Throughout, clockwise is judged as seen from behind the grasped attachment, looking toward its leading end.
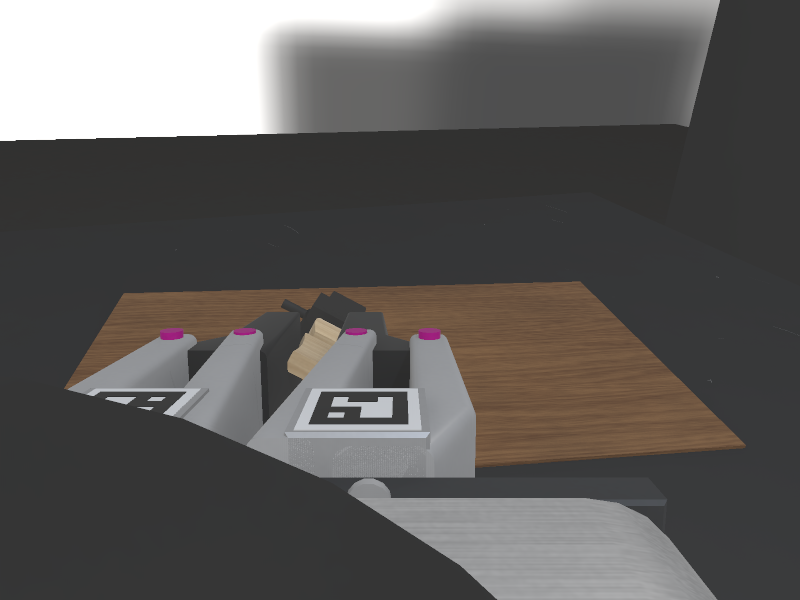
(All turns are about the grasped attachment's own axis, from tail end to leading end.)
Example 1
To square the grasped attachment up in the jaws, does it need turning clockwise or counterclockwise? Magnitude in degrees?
28° counterclockwise
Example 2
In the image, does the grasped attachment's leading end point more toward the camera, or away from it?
away
